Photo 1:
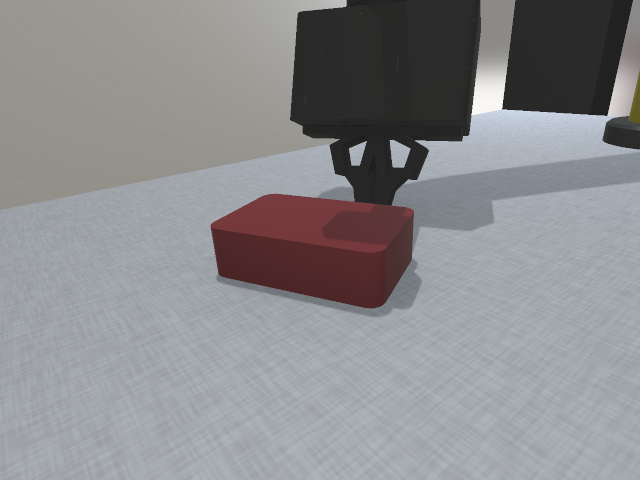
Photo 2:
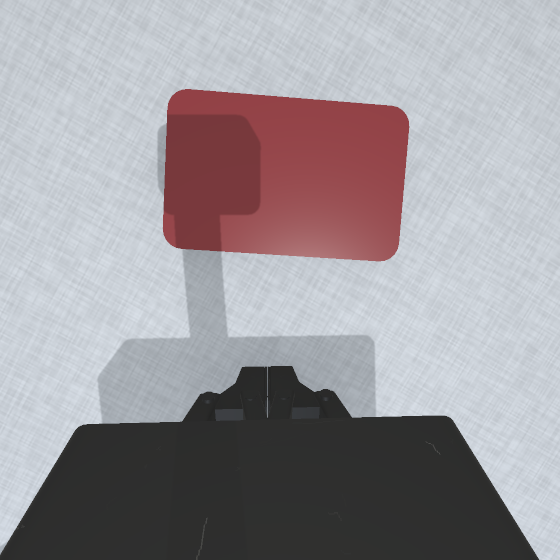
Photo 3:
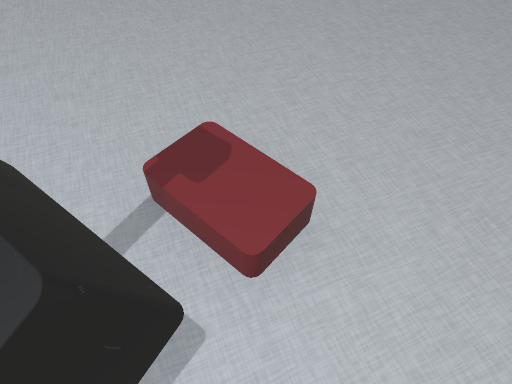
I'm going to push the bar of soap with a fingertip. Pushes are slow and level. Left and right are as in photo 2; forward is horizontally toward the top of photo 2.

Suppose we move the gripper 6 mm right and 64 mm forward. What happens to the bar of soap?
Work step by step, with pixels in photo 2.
The push goes from [267, 378] to [282, 223].
In photo 2, it goes mostly up.
The center of mass is at [284, 184].
The push's line passes through the center of mass.
Pushing up, through the center of mass, slides it with almost no turn.
Answer: It slides along with almost no turn.

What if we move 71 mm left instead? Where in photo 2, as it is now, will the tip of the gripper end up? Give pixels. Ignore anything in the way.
[93, 380]
